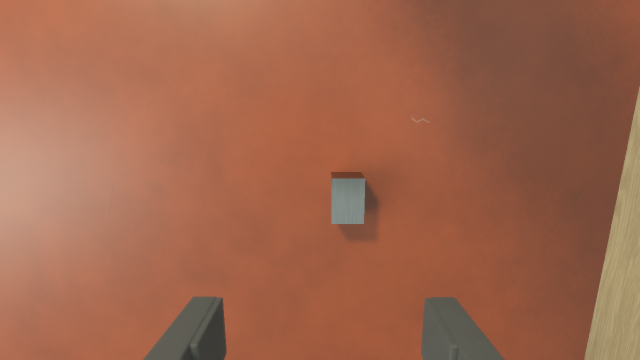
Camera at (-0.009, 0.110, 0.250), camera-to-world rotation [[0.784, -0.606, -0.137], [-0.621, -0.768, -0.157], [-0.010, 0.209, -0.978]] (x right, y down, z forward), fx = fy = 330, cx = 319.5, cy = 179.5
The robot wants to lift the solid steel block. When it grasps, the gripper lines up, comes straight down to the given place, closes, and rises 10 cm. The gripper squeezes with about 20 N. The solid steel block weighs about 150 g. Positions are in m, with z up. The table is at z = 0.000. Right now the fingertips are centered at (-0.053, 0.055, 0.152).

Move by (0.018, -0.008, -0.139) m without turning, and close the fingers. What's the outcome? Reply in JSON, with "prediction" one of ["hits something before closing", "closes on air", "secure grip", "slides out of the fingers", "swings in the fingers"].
{"prediction": "secure grip"}
